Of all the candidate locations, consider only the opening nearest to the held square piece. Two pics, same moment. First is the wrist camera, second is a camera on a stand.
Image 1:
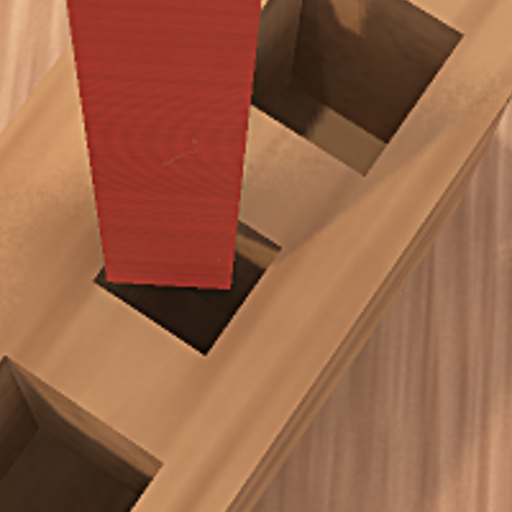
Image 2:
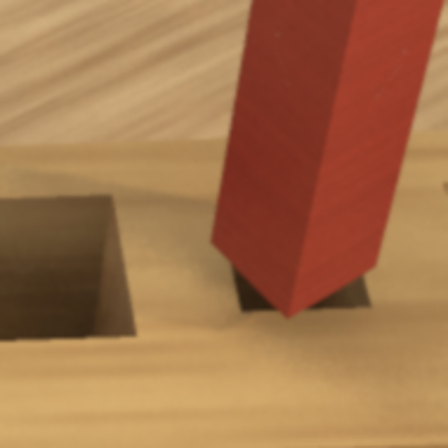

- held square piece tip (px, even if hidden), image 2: [291, 257]

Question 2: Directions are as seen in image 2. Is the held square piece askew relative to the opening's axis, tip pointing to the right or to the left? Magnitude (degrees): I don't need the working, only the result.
right, 1°

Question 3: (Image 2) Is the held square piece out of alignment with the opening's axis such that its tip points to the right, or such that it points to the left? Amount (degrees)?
right, 1°
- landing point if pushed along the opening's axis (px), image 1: [173, 240]
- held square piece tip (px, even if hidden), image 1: [172, 229]
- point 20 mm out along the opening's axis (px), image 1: [187, 210]
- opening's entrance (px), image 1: [187, 264]
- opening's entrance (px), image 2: [294, 258]

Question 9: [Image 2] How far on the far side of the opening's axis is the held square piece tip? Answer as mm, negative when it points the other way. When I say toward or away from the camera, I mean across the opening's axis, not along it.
-3.7
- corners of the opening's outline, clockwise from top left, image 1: [170, 175], [282, 247], [205, 356], [92, 281]

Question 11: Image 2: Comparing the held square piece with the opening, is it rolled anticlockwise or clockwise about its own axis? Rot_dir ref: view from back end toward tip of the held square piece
anticlockwise
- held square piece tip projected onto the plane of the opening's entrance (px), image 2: [287, 278]
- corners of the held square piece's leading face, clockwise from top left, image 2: [216, 246], [296, 200], [368, 268], [287, 317]
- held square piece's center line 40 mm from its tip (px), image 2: [335, 52]
